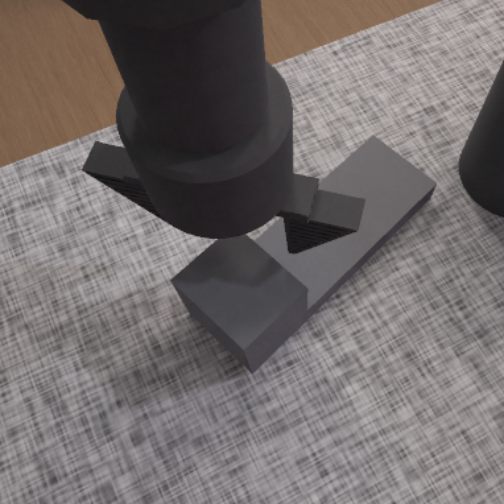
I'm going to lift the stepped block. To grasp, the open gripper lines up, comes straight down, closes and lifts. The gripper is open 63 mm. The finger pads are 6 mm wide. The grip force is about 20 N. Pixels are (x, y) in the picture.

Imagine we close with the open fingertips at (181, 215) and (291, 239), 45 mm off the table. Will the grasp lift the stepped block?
No.
